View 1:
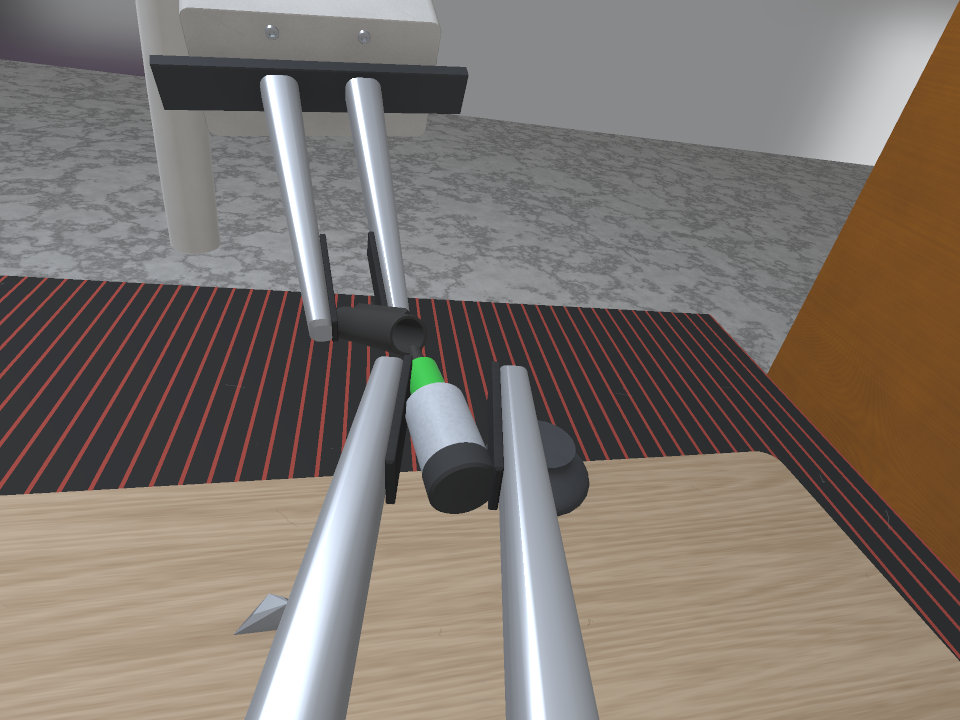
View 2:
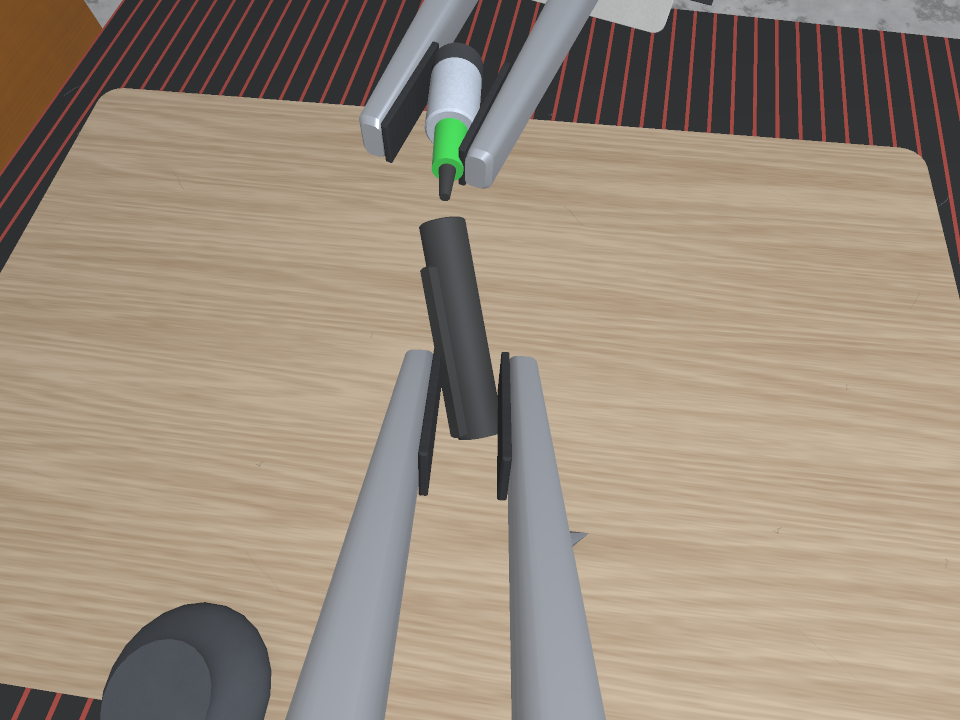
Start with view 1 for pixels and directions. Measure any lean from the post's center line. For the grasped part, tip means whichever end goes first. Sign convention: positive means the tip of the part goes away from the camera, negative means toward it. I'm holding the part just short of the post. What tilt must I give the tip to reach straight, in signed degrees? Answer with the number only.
22.6

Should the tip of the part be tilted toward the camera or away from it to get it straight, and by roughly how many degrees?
Away from the camera, 22.6°

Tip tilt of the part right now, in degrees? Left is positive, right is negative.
-21.2°

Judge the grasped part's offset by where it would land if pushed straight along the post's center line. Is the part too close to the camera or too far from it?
Too far

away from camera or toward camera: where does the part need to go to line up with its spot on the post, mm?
toward camera, 1 mm
